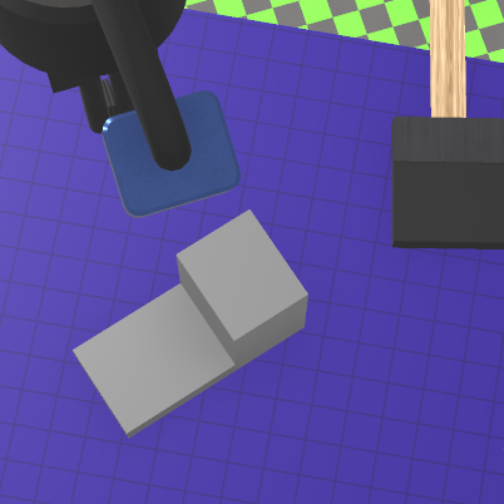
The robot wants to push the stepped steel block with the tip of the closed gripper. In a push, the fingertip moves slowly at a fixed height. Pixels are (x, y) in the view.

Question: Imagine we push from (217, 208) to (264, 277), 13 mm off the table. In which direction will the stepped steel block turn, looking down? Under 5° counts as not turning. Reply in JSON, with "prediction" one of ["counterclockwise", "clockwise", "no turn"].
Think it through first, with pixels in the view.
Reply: In the view, it goes mostly down.
The center of mass is at (221, 308). Projected to the push's height, it's at (221, 315).
The push's line passes right of the center of mass.
Pushing down, right of the center of mass, turns it clockwise.
Answer: {"prediction": "clockwise"}
